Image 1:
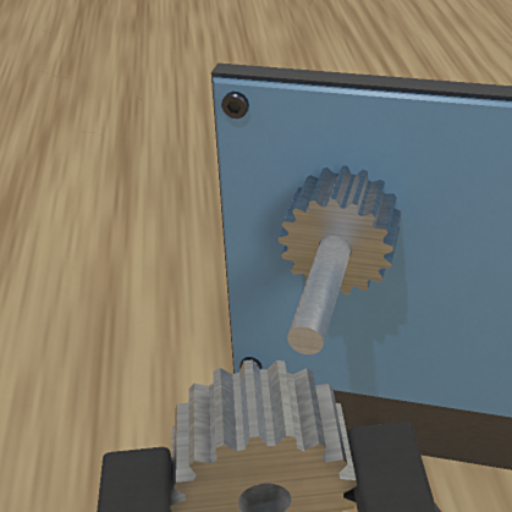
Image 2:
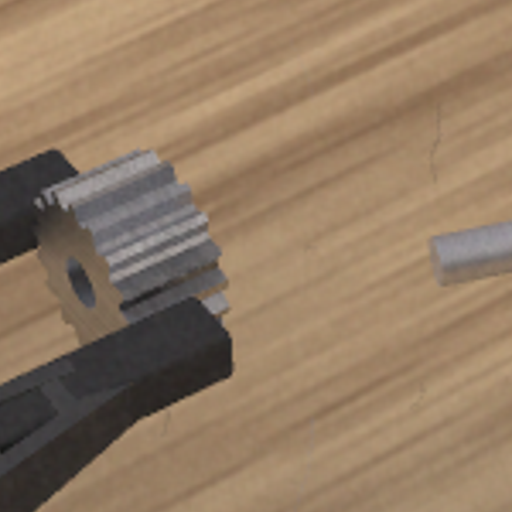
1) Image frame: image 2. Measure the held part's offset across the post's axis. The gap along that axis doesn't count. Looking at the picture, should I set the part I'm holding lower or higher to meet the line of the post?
lower

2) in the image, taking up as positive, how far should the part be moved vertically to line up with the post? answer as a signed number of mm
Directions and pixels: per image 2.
-10.0 mm

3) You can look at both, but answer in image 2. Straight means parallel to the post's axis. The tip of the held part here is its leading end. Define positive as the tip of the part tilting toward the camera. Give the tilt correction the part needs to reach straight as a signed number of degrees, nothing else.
14.1

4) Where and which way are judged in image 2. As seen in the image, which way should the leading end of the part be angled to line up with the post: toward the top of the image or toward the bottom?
bottom

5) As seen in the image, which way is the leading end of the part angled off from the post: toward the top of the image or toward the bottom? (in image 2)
top

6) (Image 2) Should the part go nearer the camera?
No

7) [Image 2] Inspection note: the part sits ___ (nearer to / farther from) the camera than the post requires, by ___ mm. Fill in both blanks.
Nearer to, 10.2 mm
